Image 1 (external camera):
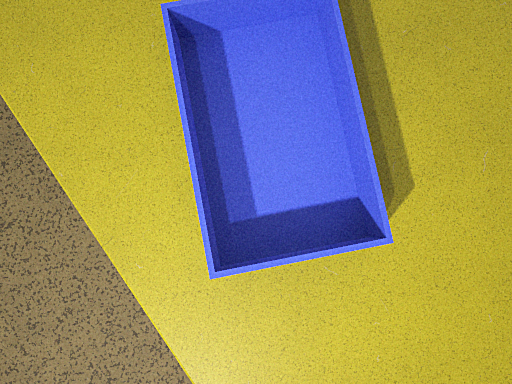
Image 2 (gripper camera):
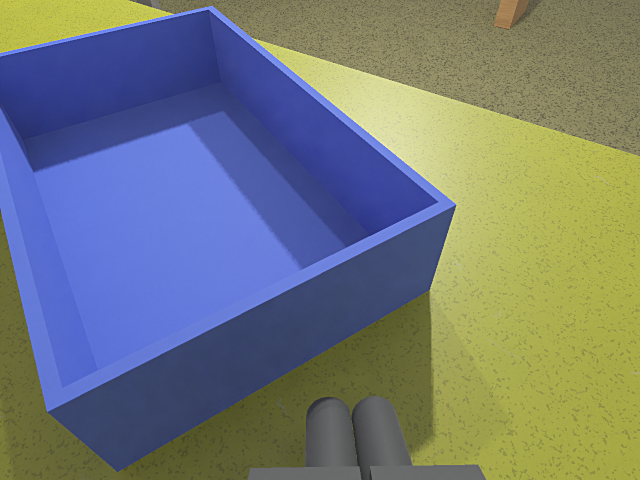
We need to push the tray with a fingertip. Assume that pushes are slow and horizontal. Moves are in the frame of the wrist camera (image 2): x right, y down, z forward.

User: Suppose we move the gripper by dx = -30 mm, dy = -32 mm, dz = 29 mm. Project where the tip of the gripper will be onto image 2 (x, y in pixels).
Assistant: (261, 292)

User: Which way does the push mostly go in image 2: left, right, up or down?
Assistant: up

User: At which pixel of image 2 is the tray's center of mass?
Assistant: (183, 180)

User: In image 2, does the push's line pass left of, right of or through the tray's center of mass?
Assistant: Through it

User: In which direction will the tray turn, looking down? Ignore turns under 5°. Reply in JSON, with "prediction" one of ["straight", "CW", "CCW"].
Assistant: {"prediction": "straight"}

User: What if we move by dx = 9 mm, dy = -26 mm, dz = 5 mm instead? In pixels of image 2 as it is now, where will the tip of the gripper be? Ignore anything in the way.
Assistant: (378, 321)

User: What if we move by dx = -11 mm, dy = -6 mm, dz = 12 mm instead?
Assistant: (312, 379)

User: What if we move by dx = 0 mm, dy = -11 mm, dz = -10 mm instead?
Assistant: (353, 390)

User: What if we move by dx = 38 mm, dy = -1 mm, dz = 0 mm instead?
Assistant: (479, 412)

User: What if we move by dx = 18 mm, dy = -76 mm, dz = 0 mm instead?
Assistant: (412, 155)
